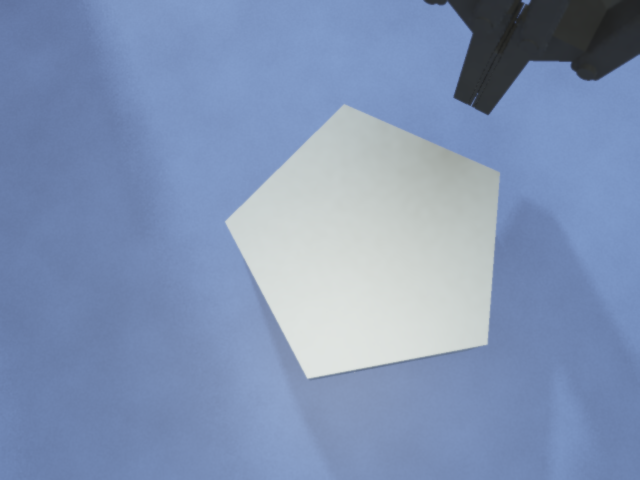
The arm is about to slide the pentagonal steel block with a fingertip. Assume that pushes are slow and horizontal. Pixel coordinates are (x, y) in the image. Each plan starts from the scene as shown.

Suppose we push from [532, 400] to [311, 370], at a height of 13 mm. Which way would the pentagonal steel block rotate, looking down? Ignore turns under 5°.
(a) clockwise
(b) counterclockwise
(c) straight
a

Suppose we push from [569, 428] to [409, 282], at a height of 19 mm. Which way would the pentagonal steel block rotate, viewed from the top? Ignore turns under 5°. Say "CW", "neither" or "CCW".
neither
